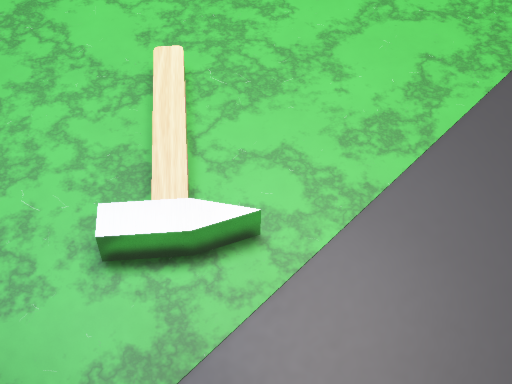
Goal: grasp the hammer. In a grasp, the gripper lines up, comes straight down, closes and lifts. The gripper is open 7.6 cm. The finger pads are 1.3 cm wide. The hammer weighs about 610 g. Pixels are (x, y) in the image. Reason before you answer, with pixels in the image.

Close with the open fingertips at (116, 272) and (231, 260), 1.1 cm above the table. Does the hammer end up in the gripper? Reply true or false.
Way in: clear.
Between the pads: nothing. They close 0.9 cm to the side of it.
Answer: false
